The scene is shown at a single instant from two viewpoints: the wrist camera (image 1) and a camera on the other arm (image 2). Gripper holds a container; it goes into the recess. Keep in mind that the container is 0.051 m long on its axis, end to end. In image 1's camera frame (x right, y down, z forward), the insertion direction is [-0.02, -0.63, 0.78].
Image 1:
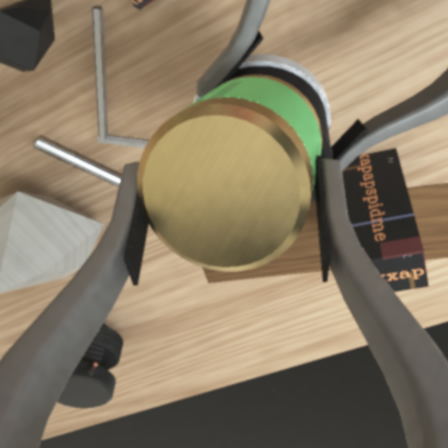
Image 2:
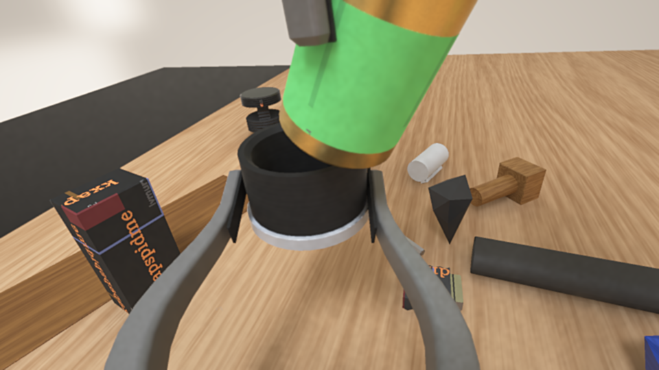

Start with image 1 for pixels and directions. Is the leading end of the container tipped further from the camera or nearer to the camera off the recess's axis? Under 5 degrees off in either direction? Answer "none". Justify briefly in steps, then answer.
Leading end at (258,137)
50 mm back along its center line: (221,193)
If it were straight, that would be at (256,268)
The difference has a component of 60.4 px nearer to the camera
At about 3.23 px/mm, that's 60.4 / 3.23 = 18.7 mm
Its rear end leans asin(18.7 / 50) = 22° that way, so its leading end points further from the camera
=> further
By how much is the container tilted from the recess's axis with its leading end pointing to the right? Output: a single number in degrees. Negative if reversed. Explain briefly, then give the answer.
Leading end at (258,137)
50 mm back along its center line: (221,193)
If it were straight, that would be at (256,268)
The difference has a component of 35.3 px to the left
At about 4.6 px/mm, that's 35.3 / 4.6 = 7.7 mm
Its rear end leans asin(7.7 / 50) = 9° that way, so its leading end points to the right
=> +9
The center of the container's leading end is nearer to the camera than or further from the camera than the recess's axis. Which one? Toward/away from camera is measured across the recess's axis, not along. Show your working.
Image 1: leading end at (258,137), recess at (260,166)
Image 2: leading end at (335,132), recess at (302,143)
Let g be the gap along the axis, d the offset away from image 1's camera, and s the offset to the right in image 1
s ≈ -0.7 mm
In image 1 it looks -8.6 mm out along the axis: 0.63 g + 0.78 d = -8.6
In image 2 it looks 2.2 mm out along the axis: 0.9 g + 0.36 d - 0.24 s = 2.2
Solving: g = 9.9 mm, d = -19.0 mm
=> nearer
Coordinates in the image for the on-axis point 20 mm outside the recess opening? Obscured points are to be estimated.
(260,208)
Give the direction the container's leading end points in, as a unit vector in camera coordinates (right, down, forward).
[0.12, -0.28, 0.95]
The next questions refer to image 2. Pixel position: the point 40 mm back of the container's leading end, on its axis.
(387,1)
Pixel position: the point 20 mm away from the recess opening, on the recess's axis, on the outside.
(295,89)
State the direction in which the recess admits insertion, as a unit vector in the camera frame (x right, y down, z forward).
[0.07, 0.83, 0.55]
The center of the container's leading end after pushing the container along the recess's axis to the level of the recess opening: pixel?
(337,158)
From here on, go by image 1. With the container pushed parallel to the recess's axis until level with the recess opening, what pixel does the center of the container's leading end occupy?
(259,119)
